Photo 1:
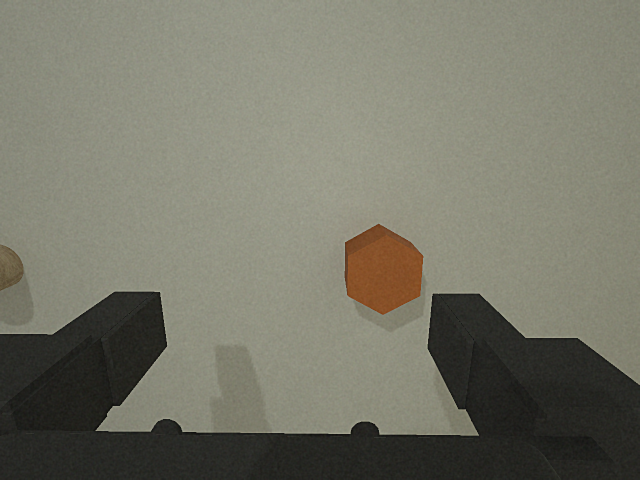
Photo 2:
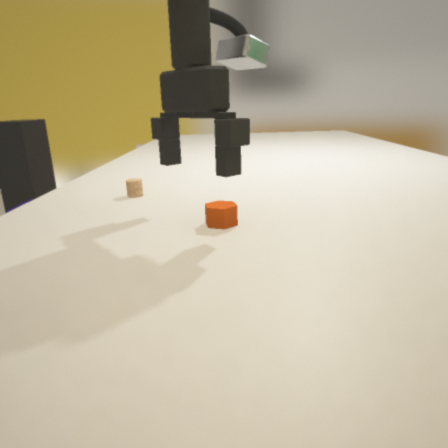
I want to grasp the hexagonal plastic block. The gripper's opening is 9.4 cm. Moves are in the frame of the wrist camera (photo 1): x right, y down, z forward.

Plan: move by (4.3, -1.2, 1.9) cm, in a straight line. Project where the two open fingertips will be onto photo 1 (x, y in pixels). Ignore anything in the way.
(288, 280) and (518, 281)

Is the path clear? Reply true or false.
true
